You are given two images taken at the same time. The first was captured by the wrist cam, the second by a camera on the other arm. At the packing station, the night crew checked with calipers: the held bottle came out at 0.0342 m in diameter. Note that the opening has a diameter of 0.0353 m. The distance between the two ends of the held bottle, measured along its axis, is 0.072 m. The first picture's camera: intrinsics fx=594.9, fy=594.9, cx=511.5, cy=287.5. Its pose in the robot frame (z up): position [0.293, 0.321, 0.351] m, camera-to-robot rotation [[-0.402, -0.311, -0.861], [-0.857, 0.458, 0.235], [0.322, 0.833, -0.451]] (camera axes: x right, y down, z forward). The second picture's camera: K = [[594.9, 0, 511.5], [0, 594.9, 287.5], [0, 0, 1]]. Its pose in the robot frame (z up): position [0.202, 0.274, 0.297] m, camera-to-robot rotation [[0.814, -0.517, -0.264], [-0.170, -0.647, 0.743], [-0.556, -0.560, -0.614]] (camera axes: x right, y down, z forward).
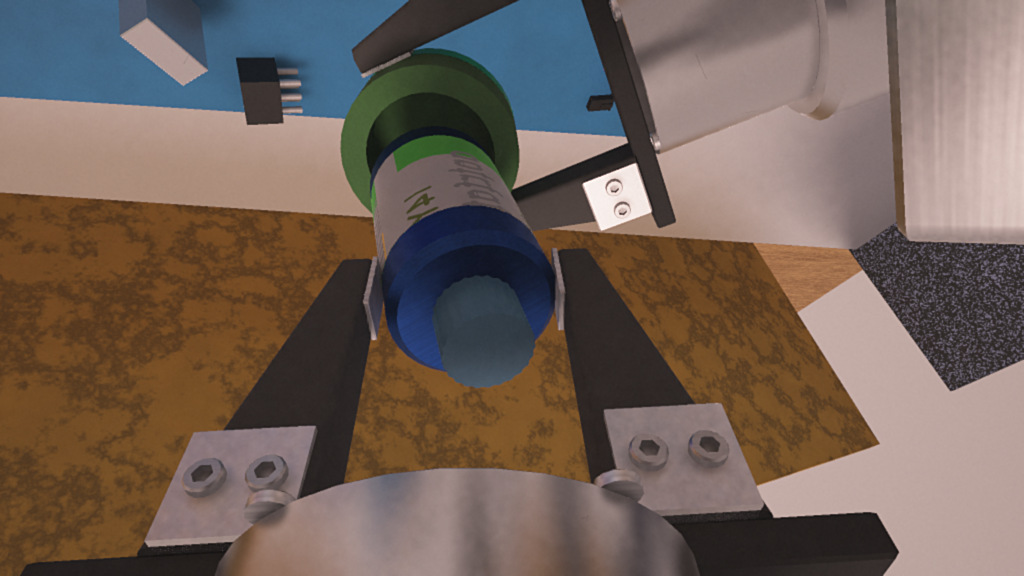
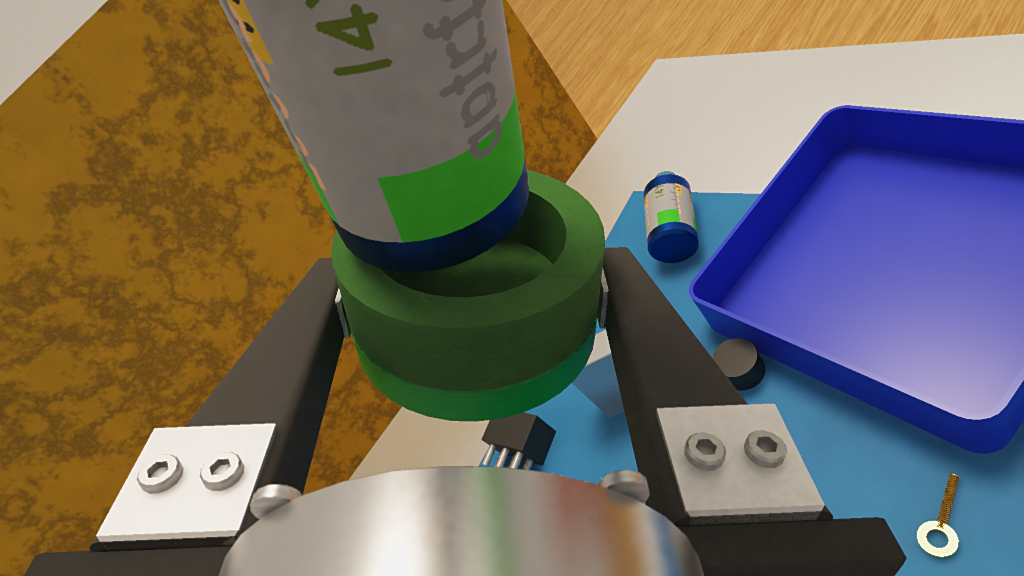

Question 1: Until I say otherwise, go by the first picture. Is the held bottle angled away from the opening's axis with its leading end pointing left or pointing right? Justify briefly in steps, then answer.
Leading end at (433, 184)
50 mm back along its center line: (466, 284)
If it were straight, that would be at (417, 277)
The difference has a component of 49.3 px right
At about 4.9 px/mm, that's 49.3 / 4.9 = 10.1 mm
Its rear end leans asin(10.1 / 50) = 12° that way, so its leading end points left
Answer: left
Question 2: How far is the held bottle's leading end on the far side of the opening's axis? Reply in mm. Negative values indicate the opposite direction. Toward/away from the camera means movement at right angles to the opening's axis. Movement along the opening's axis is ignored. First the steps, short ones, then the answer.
The first picture: leading end at (433, 184), opening at (431, 157)
The second picture: leading end at (435, 206), opening at (468, 232)
Let g be the gap along the axis, d the offset away from the first picture's camera, and s the offset to the right in the first picture
s ≈ 1.9 mm
In the first picture it looks 6.9 mm out along the axis: 0.34 g + 0.94 d - 0.02 s = 6.9
In the second picture it looks 5.0 mm out along the axis: 0.81 g + 0.38 d - 0.44 s = 5.0
Solving: g = 4.5 mm, d = 5.8 mm
Answer: +5.8
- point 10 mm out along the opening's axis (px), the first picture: (428, 170)
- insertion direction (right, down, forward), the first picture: [-0.05, -0.53, 0.85]
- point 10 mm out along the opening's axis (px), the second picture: (465, 184)
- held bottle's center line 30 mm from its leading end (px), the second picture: (385, 49)
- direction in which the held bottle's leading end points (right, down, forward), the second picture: [0.13, 0.63, 0.77]
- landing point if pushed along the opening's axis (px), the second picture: (437, 227)
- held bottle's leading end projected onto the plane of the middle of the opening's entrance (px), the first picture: (434, 178)
